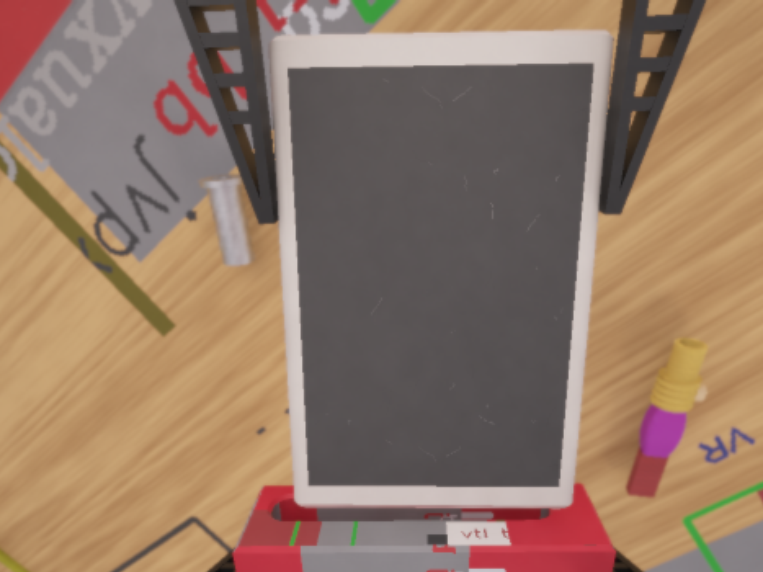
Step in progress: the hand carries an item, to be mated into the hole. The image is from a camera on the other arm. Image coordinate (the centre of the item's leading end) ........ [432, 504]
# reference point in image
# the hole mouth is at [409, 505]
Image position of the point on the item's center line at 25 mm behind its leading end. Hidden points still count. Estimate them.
[434, 386]

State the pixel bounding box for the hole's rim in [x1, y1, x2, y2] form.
[272, 492, 550, 519]

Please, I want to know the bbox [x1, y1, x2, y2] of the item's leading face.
[302, 499, 566, 508]

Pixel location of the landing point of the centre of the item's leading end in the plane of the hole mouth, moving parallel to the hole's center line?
[432, 519]

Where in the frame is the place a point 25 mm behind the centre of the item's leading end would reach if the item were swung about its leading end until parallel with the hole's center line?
[432, 393]

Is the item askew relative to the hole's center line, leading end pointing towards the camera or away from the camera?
Towards

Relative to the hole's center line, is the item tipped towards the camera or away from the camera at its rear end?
Away

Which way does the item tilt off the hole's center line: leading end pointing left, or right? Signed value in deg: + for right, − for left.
-0.7

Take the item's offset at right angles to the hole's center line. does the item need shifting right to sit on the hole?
no

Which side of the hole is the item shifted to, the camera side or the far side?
The camera side, 5.7 mm.
